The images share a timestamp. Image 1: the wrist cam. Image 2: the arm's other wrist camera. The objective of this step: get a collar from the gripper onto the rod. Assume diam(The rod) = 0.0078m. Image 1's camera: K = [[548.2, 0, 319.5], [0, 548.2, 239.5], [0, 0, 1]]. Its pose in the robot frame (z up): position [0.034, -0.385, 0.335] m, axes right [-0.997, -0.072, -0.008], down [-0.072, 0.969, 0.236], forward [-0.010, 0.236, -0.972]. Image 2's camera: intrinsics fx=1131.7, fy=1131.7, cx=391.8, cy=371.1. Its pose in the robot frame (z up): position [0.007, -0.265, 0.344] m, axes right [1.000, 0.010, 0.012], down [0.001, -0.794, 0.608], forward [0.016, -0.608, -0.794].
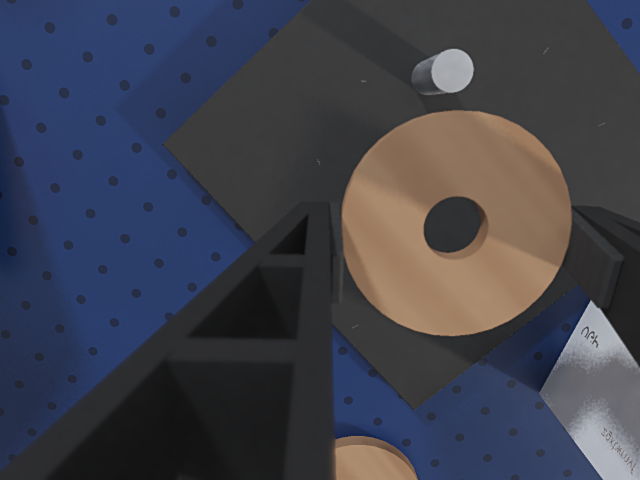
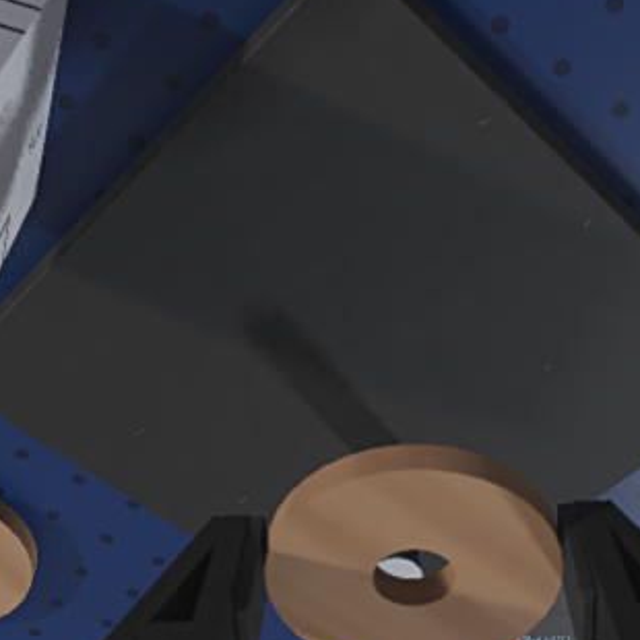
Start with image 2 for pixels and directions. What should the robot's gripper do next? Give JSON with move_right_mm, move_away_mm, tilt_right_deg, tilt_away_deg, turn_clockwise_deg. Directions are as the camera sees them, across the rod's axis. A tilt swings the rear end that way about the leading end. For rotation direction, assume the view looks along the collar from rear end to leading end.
{"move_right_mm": -2.4, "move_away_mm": 25.2, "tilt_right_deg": 0, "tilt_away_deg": -1, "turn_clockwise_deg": 0}
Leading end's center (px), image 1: (449, 222)
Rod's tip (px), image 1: (452, 70)
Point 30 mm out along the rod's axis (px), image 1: (503, 56)
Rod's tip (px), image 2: (396, 576)
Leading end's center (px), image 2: (413, 550)
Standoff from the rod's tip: 18.7 mm
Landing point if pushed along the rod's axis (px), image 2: (409, 450)
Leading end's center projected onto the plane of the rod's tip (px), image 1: (428, 203)
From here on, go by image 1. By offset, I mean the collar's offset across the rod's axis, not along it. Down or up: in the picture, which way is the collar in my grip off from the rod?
down
